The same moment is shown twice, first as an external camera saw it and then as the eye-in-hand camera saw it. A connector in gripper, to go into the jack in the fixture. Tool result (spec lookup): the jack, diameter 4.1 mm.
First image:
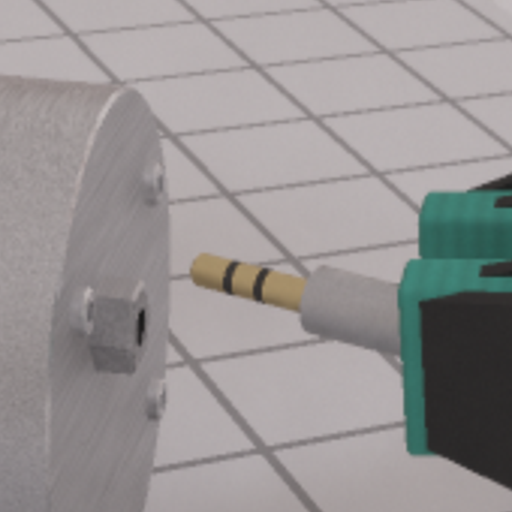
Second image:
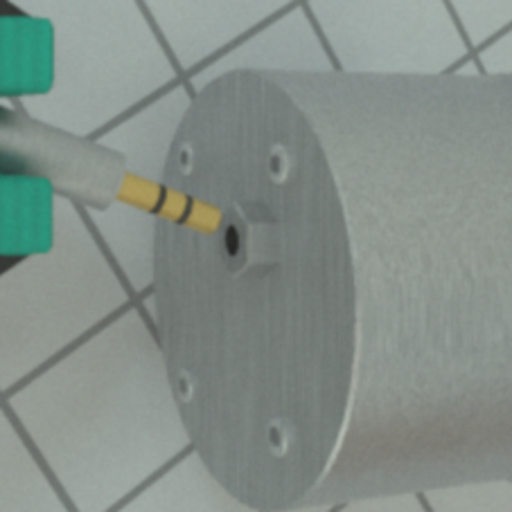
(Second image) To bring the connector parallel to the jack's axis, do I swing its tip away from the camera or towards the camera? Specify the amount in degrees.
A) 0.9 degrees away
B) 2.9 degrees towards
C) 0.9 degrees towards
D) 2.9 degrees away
B

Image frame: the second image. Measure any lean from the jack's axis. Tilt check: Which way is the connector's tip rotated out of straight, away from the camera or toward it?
The tip is rotated 2.9° away from the camera.

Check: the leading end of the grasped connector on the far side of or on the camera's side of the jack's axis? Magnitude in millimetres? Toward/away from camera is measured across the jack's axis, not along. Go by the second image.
camera's side, 9 mm

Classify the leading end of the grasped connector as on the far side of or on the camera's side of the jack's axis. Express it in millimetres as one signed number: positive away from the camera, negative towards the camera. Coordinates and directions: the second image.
-9

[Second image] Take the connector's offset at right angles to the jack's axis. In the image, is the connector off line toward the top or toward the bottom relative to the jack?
Toward the top

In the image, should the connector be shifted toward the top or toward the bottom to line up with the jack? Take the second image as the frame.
Toward the bottom
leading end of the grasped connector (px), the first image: (196, 268)
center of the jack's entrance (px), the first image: (140, 327)
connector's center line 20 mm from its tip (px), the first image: (369, 313)
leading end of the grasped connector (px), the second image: (215, 221)
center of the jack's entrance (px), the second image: (232, 240)
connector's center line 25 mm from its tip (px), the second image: (22, 147)
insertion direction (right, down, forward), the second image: [0.93, 0.01, 0.36]
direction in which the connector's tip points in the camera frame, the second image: [0.87, 0.36, 0.34]
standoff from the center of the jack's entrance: 7 mm
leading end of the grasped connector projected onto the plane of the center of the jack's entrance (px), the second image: (266, 220)
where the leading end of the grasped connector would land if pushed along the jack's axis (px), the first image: (131, 262)

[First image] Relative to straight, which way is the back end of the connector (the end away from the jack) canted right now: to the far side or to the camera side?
Camera side

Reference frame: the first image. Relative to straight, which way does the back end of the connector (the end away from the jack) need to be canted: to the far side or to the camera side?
Far side
